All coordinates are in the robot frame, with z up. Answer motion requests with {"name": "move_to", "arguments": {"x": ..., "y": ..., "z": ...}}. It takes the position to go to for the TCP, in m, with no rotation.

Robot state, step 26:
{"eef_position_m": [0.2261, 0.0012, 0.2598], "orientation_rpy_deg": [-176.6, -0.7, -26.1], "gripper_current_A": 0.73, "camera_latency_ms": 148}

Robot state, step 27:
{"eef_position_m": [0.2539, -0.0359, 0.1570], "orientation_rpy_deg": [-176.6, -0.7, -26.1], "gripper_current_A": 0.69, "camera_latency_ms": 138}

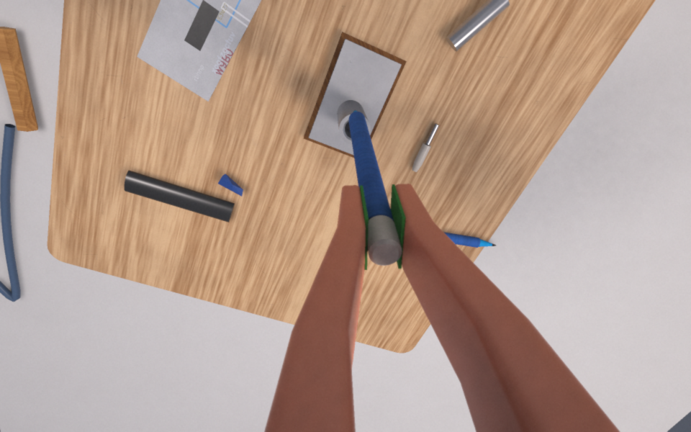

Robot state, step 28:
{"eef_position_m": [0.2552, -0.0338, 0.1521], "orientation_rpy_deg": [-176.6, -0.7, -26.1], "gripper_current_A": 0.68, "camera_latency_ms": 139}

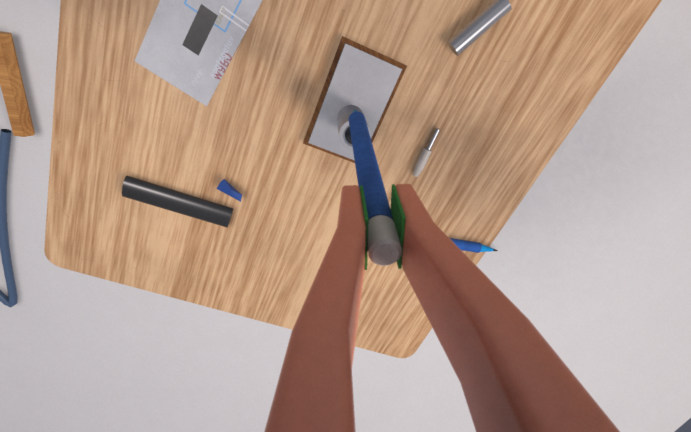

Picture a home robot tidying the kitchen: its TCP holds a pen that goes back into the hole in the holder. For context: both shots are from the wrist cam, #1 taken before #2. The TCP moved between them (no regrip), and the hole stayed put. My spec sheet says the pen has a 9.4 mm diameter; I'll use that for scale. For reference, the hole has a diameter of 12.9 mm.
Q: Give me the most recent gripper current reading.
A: 0.68 A
